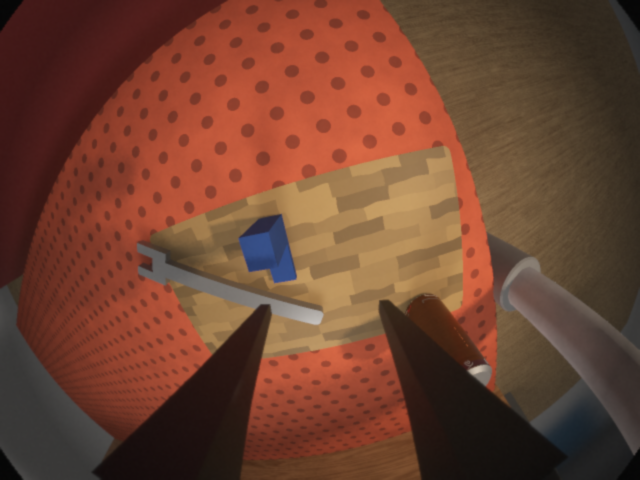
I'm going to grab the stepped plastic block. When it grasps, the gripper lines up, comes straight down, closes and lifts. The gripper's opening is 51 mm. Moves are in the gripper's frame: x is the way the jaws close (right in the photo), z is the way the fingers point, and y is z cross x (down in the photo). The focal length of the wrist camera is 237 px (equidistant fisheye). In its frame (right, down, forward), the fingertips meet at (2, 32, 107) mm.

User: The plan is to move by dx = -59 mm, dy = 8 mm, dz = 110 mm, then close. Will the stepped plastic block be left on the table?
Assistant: No.

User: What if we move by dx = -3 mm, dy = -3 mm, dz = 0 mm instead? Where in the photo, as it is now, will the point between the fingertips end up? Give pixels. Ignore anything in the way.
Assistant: (318, 303)

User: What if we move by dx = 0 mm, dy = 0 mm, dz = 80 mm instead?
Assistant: (322, 248)

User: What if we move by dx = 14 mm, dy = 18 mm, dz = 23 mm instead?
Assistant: (347, 309)

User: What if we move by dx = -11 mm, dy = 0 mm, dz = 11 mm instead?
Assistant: (303, 296)

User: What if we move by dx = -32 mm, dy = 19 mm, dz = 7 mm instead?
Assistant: (267, 329)

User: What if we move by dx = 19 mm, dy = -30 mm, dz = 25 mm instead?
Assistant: (358, 230)

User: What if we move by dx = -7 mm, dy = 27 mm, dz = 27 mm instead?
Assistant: (314, 319)

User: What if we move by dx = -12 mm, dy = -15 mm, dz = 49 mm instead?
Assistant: (303, 244)
